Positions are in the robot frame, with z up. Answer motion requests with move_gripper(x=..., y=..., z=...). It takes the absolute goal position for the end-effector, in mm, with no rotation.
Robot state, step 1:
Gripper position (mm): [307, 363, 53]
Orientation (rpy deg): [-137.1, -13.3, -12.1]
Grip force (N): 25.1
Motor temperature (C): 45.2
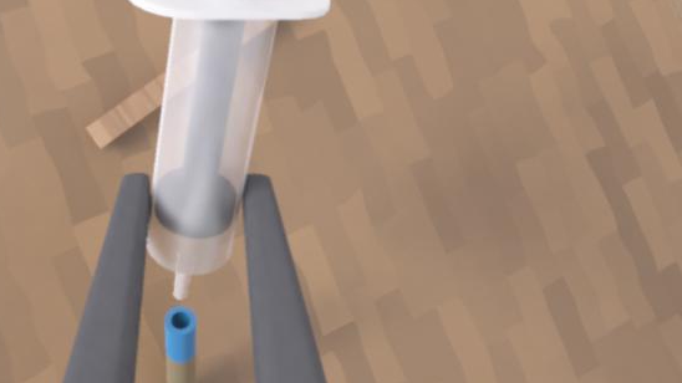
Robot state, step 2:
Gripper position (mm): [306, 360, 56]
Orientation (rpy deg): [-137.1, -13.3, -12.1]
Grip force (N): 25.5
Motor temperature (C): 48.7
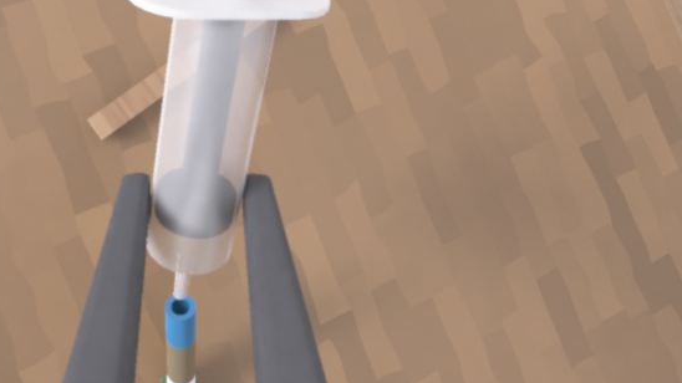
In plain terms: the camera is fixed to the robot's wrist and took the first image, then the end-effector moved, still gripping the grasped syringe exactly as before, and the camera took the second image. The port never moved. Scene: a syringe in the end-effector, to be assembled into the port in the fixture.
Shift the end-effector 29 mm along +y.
move_gripper(x=306, y=389, z=56)
